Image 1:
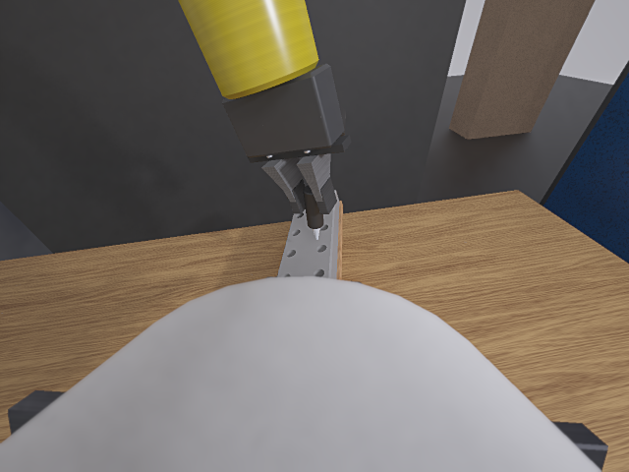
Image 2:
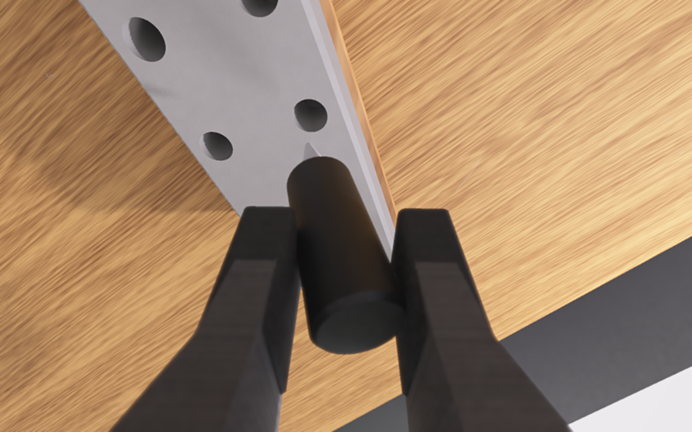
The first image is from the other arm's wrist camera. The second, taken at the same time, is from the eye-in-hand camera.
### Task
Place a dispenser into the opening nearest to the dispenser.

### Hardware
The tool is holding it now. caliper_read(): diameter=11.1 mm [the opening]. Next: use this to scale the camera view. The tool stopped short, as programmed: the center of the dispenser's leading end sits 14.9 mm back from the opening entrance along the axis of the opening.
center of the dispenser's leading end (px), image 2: x=308, y=145
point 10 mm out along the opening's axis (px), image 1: x=318, y=241
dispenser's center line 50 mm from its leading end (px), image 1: x=313, y=198
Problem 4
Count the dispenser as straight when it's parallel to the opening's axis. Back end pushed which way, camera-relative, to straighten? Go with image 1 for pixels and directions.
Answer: Away from the camera.
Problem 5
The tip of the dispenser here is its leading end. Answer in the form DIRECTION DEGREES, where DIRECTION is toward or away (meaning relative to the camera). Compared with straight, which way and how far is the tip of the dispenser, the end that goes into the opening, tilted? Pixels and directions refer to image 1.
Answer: away 6.7
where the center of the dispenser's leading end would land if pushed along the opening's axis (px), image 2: x=312, y=122
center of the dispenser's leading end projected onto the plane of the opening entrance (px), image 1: x=321, y=249
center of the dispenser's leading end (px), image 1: x=317, y=239
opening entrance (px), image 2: x=310, y=116
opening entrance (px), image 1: x=321, y=248
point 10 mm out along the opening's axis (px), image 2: x=307, y=131
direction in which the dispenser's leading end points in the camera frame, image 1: [0.08, 0.73, 0.68]
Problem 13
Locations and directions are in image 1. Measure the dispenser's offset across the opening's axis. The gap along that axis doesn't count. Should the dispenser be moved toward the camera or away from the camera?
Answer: away from the camera
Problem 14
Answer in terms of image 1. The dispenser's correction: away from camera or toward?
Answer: Away from the camera.
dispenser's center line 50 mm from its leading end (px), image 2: x=347, y=279
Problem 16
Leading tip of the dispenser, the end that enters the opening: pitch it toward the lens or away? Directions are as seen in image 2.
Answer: Toward the lens
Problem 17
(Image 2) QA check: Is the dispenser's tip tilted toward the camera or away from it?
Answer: The tip is tilted 5.3° away from the camera.
